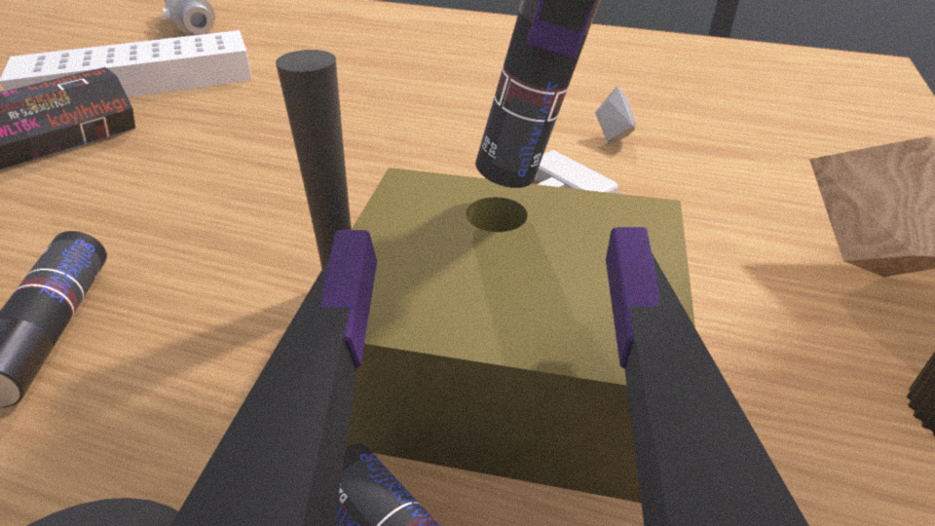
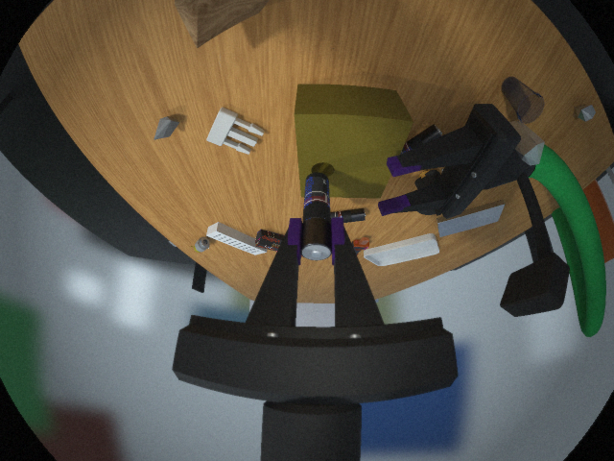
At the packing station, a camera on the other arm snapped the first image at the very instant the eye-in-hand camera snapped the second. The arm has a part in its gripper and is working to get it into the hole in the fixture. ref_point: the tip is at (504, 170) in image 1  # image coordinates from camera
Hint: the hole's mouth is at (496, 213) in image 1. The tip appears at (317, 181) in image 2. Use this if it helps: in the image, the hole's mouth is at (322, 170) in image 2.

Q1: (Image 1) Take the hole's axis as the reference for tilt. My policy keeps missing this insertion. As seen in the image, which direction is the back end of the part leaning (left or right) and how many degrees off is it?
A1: Right, 13 degrees
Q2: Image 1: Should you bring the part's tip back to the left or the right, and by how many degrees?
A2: The right, 13°
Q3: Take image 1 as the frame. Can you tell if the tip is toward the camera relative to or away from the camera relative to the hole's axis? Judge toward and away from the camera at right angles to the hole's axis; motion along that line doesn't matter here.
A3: Away
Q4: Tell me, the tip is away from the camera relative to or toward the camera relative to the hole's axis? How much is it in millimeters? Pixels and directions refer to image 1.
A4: 4.4 mm away
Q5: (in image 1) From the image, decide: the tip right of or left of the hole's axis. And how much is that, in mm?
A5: 1.8 mm right
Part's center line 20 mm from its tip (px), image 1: (524, 110)
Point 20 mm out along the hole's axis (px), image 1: (499, 155)
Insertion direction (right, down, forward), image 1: [-0.01, 0.79, 0.62]
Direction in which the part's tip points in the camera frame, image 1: [-0.24, 0.74, 0.62]
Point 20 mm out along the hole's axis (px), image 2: (323, 190)
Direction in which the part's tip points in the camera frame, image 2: [0.03, -0.78, 0.63]
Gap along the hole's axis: 12.5 mm
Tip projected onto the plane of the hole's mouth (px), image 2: (317, 169)
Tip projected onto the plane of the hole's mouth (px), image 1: (503, 206)
